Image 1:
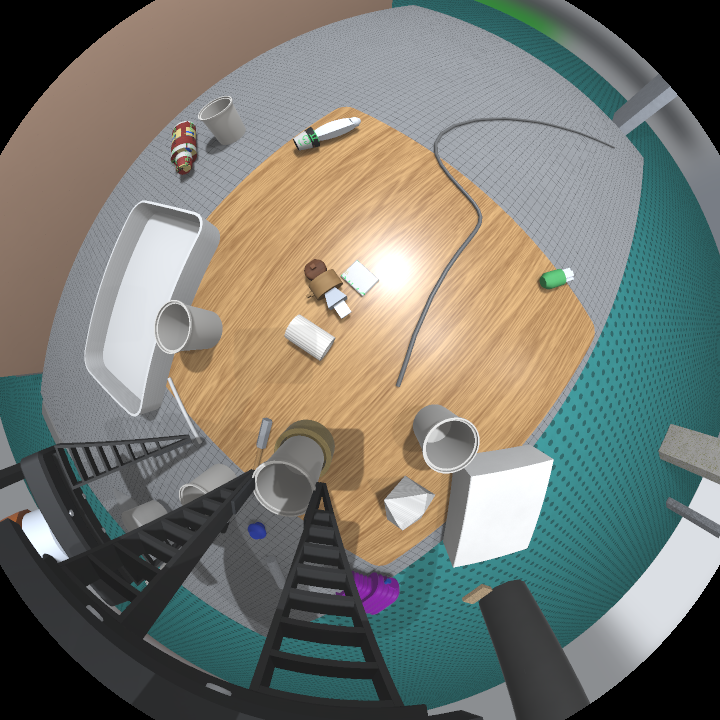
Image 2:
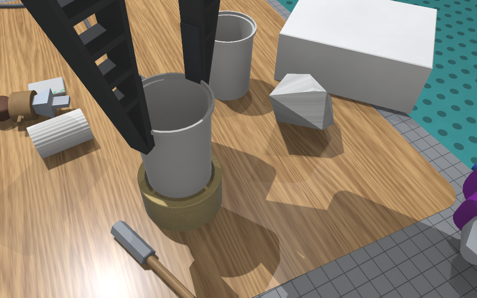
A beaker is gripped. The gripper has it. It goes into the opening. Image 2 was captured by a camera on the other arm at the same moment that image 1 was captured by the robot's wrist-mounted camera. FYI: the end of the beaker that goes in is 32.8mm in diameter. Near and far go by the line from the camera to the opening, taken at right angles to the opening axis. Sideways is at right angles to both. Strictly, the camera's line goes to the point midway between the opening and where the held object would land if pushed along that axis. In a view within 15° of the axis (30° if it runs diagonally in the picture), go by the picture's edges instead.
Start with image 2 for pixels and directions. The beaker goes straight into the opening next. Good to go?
Yes. It's lined up and straight, so push it straight in.
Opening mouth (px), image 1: [301, 456]
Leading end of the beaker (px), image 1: [301, 456]
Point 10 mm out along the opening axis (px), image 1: [298, 461]
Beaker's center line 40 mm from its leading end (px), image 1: [286, 483]
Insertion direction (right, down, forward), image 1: [0.02, -0.06, 1.00]
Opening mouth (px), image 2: [179, 172]
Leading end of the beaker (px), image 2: [179, 171]
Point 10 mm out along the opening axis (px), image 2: [178, 159]
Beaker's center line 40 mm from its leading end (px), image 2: [171, 115]
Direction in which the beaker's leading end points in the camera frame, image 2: [-0.03, 0.66, 0.75]
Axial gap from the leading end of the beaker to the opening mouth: 0.5 mm
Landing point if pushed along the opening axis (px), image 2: [179, 172]
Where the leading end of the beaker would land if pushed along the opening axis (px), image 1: [301, 456]
